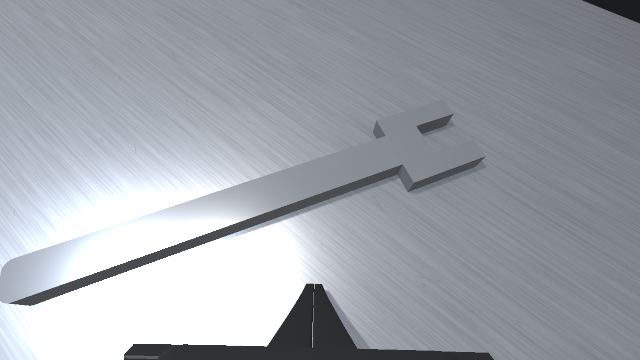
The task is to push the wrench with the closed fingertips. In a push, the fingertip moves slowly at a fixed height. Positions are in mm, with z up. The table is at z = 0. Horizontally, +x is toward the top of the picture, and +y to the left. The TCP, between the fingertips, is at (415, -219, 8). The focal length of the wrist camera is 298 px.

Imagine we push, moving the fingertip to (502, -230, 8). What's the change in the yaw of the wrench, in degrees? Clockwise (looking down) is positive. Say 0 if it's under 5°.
-14

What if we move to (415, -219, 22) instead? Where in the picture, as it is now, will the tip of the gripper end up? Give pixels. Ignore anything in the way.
(314, 283)

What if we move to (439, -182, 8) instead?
(244, 238)

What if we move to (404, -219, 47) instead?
(314, 306)
